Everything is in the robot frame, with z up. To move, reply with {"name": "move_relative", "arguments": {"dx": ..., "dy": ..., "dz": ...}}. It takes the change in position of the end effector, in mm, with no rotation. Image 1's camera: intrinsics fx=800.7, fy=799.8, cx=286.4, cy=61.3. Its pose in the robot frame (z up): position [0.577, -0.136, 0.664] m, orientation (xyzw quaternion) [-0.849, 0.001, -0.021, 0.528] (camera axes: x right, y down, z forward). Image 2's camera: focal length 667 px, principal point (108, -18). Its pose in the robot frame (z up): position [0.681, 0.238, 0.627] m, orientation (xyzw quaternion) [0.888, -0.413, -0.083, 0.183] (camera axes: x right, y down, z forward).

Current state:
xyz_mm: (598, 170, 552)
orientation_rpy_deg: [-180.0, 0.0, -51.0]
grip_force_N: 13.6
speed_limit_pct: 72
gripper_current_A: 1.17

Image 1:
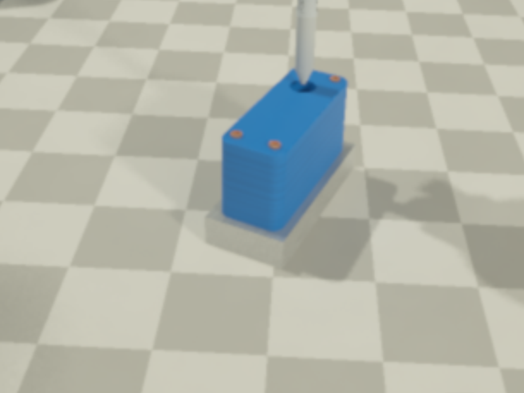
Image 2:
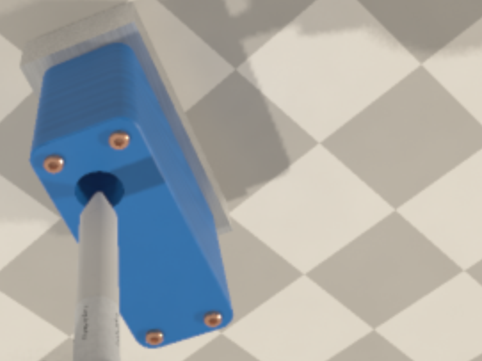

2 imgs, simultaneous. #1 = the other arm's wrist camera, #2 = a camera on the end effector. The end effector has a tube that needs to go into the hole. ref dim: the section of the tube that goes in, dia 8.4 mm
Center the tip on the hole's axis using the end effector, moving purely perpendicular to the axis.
{"name": "move_relative", "arguments": {"dx": 0, "dy": 0, "dz": 0}}
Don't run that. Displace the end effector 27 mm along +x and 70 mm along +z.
{"name": "move_relative", "arguments": {"dx": 27, "dy": 0, "dz": 70}}
